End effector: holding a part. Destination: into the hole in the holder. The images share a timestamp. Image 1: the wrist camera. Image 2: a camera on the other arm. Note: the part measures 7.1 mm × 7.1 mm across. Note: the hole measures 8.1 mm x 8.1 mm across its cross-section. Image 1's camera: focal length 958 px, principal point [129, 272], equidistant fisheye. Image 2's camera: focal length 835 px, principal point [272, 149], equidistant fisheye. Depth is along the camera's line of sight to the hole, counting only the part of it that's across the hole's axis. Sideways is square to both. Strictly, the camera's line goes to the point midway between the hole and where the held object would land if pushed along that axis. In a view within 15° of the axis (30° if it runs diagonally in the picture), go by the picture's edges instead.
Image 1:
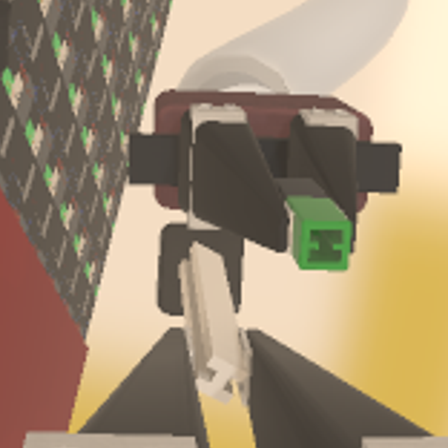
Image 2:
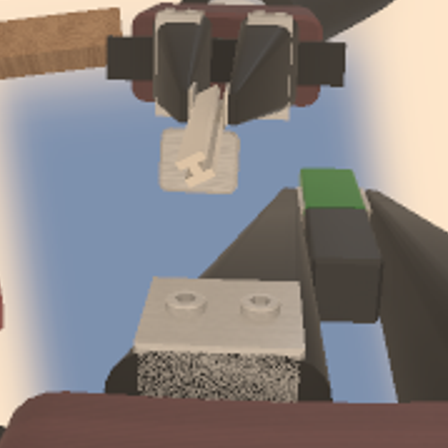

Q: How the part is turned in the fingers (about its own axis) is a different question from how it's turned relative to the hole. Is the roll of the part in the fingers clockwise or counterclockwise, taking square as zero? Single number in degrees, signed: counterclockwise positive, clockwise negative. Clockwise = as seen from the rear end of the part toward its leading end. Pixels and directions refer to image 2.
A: -28.2
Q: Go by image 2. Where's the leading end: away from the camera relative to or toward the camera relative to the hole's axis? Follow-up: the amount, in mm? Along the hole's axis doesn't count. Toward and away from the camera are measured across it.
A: toward, 2 mm
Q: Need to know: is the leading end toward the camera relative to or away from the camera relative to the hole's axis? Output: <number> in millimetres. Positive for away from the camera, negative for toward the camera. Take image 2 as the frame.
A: -2
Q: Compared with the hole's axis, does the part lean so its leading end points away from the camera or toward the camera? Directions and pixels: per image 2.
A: away
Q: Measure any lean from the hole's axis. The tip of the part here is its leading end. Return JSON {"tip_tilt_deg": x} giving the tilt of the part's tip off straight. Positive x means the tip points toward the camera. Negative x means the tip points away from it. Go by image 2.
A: {"tip_tilt_deg": -4.3}
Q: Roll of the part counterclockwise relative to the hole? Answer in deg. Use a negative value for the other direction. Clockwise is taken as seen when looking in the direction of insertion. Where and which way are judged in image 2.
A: -28.2
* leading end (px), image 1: [200, 261]
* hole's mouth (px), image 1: [325, 246]
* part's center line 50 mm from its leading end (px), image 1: [216, 359]
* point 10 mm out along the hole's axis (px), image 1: [333, 257]
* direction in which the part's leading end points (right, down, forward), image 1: [0.01, -0.36, 0.93]
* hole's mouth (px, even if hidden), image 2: [325, 193]
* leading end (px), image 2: [195, 169]
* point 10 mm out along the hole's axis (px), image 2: [322, 180]
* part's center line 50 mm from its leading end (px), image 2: [210, 107]
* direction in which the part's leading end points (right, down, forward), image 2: [0.00, 0.34, -0.94]
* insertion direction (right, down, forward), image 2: [0.01, 0.27, -0.96]
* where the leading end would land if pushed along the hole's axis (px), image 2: [192, 179]
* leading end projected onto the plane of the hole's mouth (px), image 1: [198, 252]
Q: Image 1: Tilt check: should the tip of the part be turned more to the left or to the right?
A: left
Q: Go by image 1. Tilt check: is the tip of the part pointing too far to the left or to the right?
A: right
